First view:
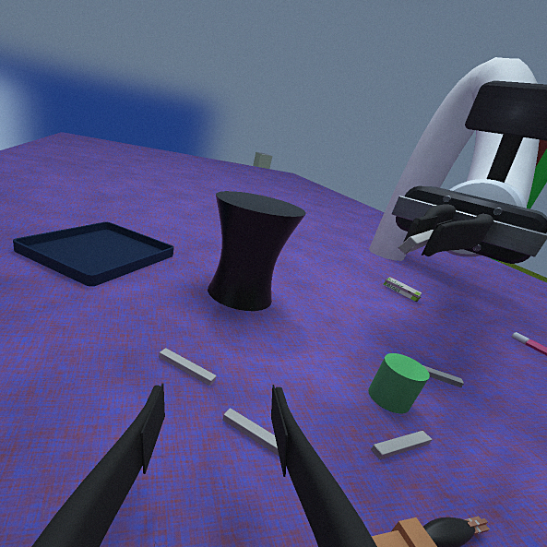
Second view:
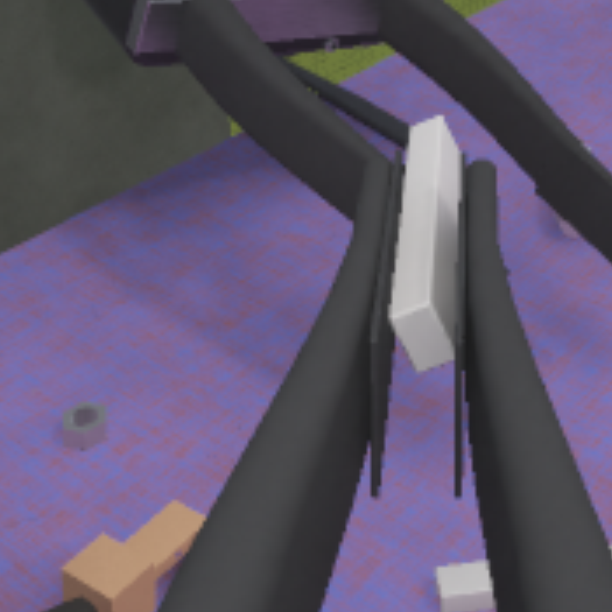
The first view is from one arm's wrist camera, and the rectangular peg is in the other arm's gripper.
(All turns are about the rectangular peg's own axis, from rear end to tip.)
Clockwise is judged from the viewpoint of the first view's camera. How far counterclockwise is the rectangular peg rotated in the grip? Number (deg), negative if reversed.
-24.3
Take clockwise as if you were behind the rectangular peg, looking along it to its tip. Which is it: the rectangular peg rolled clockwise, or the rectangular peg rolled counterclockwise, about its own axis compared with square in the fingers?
counterclockwise
